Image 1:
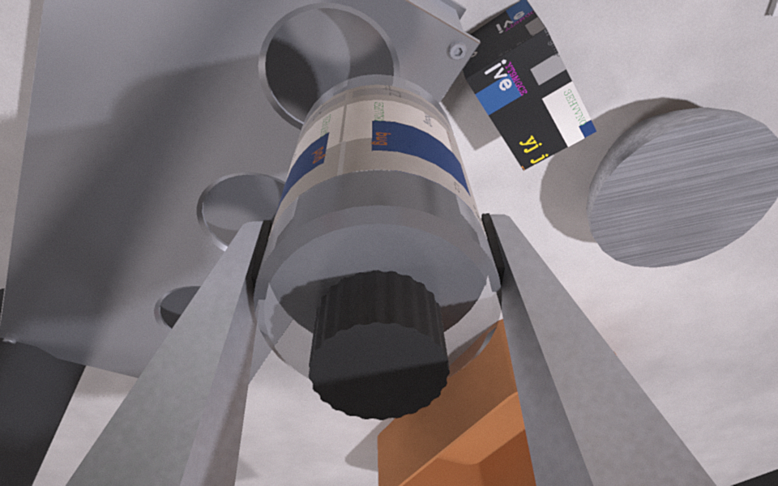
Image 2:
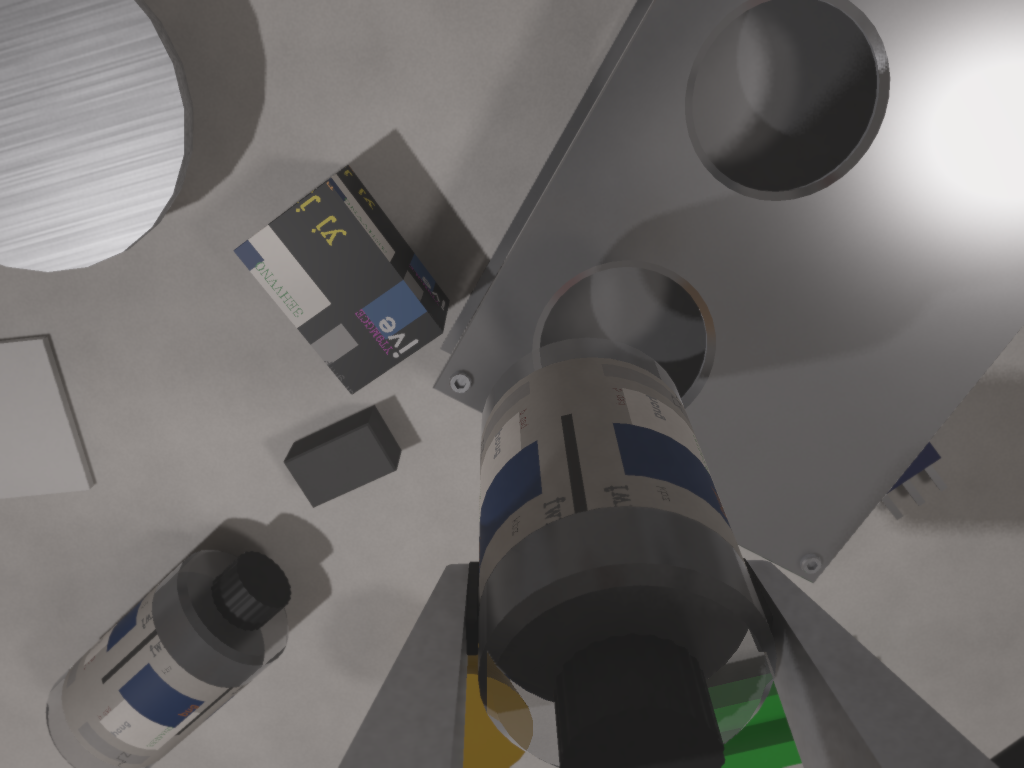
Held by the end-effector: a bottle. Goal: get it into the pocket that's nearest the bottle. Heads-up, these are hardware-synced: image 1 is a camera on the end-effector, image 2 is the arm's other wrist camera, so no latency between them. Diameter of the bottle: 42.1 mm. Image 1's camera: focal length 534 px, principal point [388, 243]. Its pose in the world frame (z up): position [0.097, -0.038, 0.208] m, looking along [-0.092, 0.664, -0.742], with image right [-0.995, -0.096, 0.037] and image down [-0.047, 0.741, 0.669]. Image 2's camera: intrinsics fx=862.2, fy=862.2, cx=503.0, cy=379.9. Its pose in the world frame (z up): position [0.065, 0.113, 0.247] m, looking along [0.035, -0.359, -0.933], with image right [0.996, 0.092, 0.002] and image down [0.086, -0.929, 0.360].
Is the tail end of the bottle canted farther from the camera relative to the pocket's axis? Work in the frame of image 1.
no
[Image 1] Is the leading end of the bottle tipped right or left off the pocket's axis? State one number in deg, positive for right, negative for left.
1
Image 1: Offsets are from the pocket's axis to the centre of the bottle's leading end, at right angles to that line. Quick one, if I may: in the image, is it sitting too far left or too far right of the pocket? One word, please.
right
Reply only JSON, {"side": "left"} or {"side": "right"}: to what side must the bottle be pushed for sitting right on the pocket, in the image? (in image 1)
{"side": "left"}
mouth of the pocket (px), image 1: [329, 76]
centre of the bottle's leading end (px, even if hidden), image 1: [377, 148]
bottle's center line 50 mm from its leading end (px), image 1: [378, 253]
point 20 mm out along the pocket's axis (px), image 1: [327, 104]
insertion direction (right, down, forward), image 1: [-0.04, -0.67, 0.74]
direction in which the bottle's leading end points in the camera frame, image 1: [-0.02, -0.56, 0.83]
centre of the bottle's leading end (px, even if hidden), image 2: [581, 423]
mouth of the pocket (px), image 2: [623, 350]
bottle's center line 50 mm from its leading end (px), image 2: [611, 590]
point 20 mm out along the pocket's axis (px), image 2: [635, 378]
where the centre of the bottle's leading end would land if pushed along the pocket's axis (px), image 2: [565, 350]
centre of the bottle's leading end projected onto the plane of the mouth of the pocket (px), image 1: [374, 75]
